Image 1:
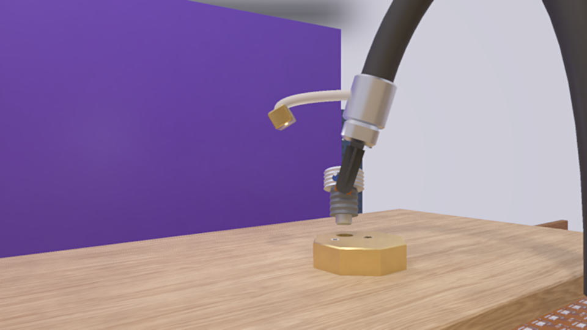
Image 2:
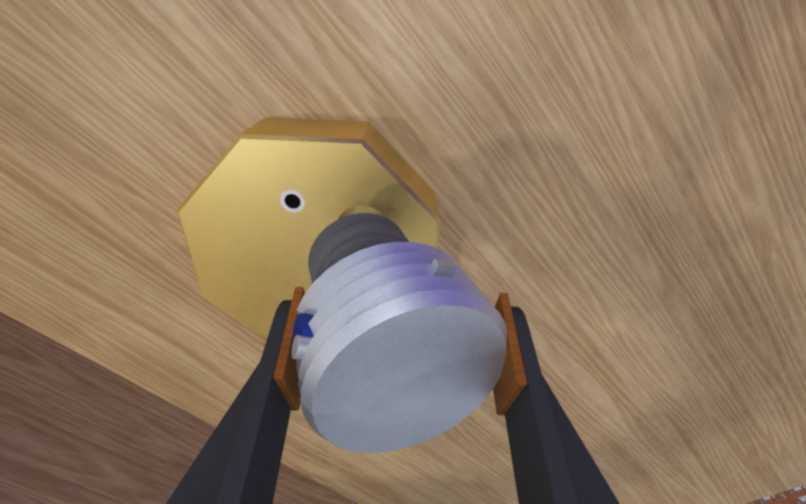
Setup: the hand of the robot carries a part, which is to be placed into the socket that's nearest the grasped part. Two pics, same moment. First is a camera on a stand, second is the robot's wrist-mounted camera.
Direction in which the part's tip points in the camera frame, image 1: [-0.03, 0.96, -0.29]
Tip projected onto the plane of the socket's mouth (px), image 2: (357,226)
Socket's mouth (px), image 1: (344,235)
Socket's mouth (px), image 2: (362,229)
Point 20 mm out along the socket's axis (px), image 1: (344,220)
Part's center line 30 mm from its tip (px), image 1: (343,201)
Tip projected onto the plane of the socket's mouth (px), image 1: (343,235)
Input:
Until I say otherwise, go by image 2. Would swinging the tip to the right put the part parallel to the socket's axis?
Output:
Yes
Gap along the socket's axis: 15.1 mm
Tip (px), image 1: (343,224)
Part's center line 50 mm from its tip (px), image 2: (390,328)
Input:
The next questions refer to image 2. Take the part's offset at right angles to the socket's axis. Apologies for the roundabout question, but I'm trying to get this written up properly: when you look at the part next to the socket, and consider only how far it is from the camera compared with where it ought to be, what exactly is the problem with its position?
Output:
It's too close to the camera
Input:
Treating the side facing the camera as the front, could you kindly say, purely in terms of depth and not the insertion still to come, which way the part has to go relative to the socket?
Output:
Toward the back
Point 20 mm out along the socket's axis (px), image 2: (357,253)
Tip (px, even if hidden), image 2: (353,244)
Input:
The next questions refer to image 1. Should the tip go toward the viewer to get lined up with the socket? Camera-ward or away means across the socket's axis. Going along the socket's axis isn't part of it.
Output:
No
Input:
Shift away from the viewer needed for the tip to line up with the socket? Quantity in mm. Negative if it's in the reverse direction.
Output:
+2.3
